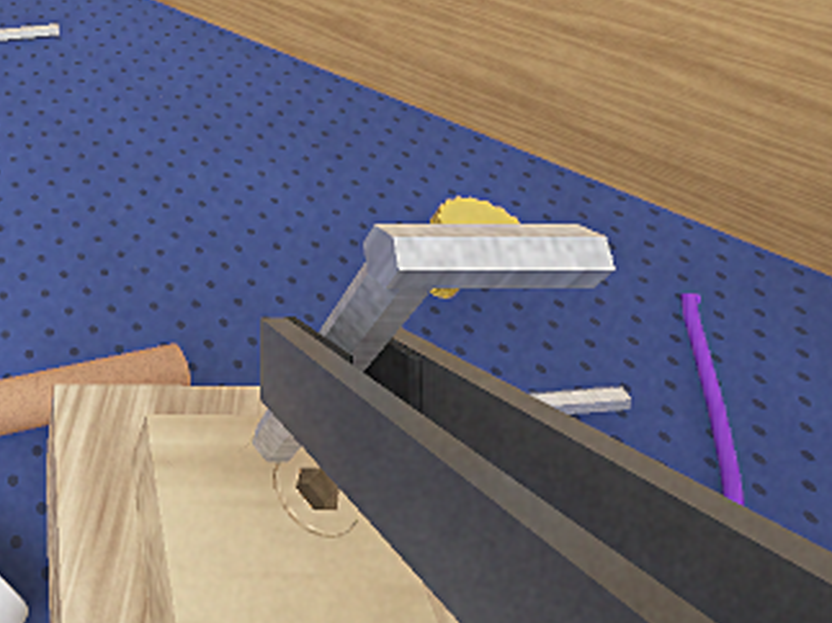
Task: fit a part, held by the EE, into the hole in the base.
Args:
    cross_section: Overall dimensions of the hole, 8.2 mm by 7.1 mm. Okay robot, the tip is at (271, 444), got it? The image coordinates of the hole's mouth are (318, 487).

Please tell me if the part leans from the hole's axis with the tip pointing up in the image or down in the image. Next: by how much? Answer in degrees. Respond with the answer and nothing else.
0 degrees
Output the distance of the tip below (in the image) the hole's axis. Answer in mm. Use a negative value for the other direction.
-5.2
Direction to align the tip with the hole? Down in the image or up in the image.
down
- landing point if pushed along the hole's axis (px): (262, 457)
